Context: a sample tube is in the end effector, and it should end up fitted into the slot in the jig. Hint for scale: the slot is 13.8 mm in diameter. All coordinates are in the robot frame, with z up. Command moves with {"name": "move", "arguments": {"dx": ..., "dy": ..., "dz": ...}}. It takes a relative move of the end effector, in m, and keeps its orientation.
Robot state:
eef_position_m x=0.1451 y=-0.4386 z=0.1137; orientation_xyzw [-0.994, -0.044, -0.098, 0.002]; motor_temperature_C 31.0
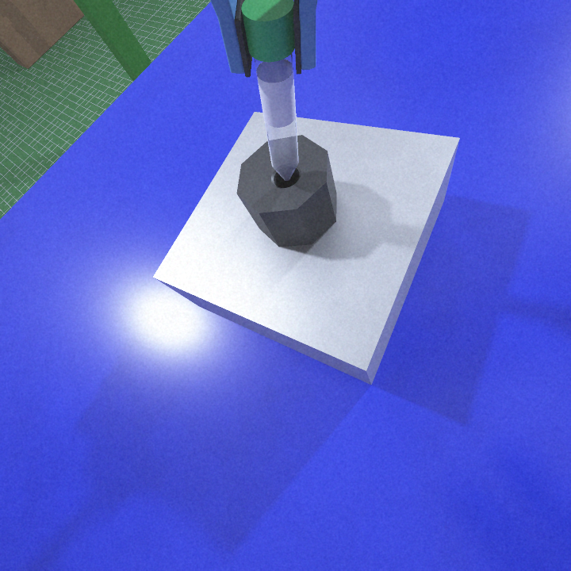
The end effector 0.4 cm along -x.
{"name": "move", "arguments": {"dx": -0.0040, "dy": 0.0000, "dz": 0.0000}}
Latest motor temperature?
31.0 C
